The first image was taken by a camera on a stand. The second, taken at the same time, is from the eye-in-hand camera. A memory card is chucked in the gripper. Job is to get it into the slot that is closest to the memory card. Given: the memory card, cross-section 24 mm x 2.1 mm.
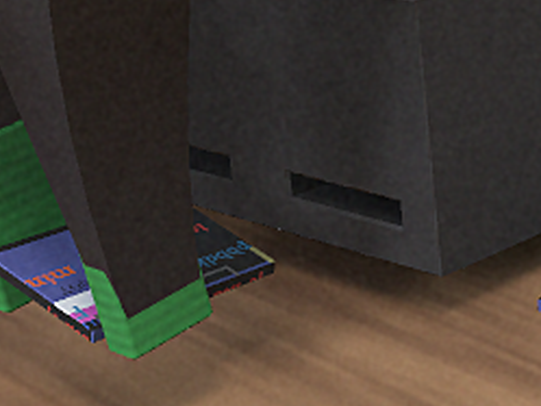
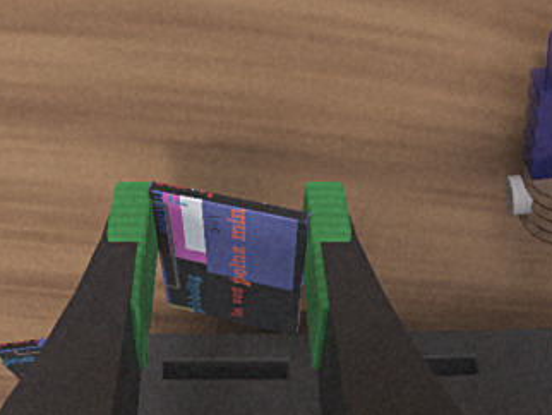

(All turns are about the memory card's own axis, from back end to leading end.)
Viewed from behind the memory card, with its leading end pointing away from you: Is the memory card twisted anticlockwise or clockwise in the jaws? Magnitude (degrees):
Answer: clockwise, 16°
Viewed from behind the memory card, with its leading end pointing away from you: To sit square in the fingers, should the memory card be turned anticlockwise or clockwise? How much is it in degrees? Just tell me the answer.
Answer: anticlockwise, 16°
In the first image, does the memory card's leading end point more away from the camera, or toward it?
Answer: away
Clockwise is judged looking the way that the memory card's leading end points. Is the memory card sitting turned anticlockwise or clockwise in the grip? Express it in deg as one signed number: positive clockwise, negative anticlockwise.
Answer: 16
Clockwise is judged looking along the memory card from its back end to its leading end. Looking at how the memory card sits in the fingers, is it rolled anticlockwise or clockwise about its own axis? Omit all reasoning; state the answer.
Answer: clockwise
